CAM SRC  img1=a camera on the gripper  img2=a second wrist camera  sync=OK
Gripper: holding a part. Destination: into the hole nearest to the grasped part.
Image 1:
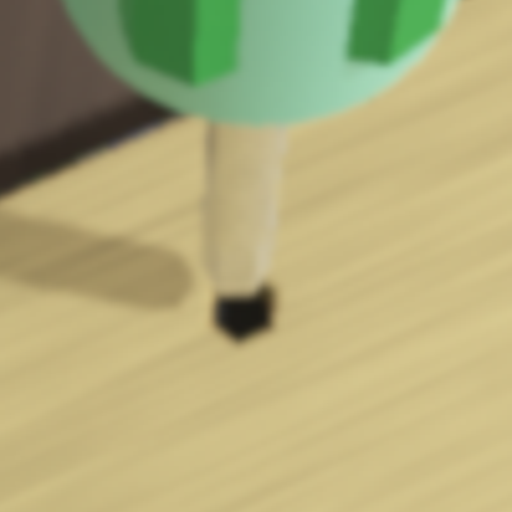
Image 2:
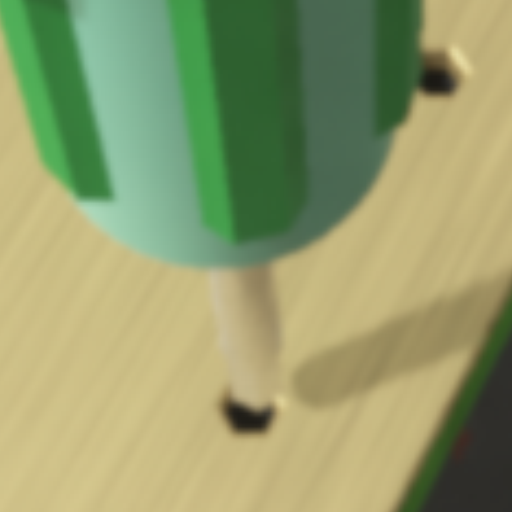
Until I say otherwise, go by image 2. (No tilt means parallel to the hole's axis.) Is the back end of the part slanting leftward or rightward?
It slants leftward.
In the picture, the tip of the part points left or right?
right
